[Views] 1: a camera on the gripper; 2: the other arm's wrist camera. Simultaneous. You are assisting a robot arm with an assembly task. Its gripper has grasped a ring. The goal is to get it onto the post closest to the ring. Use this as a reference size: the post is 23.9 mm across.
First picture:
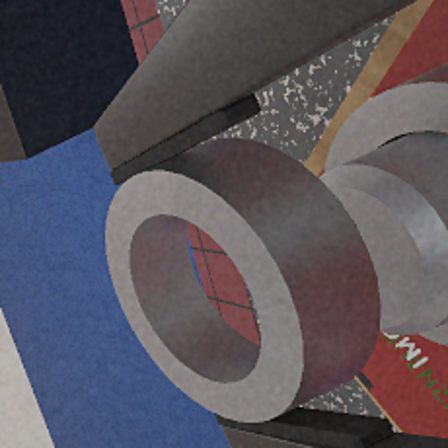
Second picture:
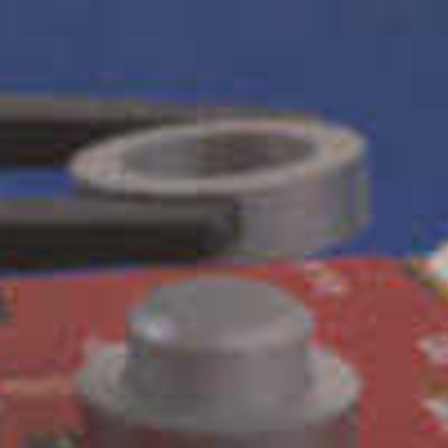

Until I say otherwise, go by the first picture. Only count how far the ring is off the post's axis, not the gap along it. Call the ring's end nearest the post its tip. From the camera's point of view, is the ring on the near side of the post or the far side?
The far side.

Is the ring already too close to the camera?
No

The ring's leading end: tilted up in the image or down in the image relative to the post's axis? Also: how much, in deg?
1.9° up

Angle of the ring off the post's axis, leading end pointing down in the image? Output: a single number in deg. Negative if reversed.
-1.9

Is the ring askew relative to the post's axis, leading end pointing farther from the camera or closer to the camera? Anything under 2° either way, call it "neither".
farther

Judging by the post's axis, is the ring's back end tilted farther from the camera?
no

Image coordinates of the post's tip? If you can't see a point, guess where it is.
(354, 258)

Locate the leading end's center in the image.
(252, 269)

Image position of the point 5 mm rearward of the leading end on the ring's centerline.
(219, 285)

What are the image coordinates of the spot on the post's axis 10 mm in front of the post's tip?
(279, 291)

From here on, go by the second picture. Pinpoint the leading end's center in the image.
(223, 228)

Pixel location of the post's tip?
(219, 302)

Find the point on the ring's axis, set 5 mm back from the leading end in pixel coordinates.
(220, 190)

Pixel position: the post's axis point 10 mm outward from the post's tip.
(220, 228)

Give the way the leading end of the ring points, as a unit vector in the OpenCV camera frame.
[0.09, 0.98, 0.20]

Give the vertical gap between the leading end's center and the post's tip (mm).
11.3

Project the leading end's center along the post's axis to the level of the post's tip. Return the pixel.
(222, 313)

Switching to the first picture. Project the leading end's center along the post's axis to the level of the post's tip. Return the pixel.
(335, 232)
